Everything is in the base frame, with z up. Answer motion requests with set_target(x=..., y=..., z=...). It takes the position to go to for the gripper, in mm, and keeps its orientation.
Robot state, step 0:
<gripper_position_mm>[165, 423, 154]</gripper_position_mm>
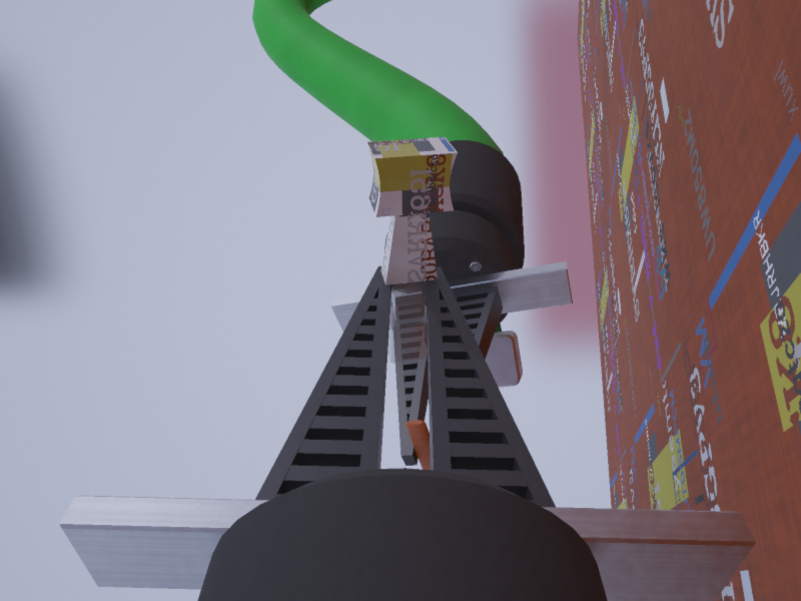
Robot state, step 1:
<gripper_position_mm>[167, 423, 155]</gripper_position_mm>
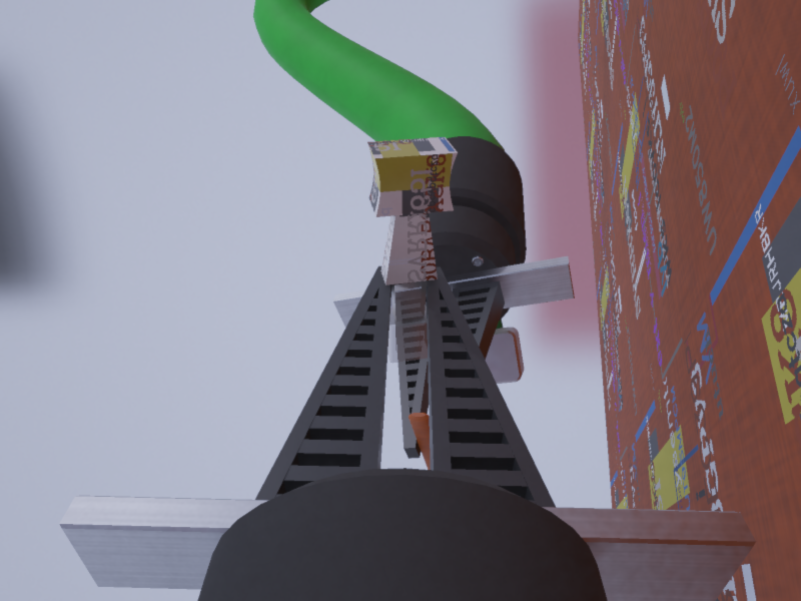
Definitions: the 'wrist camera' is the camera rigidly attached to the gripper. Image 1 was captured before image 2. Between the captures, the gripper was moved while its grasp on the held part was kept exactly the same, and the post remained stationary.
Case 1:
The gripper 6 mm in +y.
set_target(x=167, y=429, z=155)
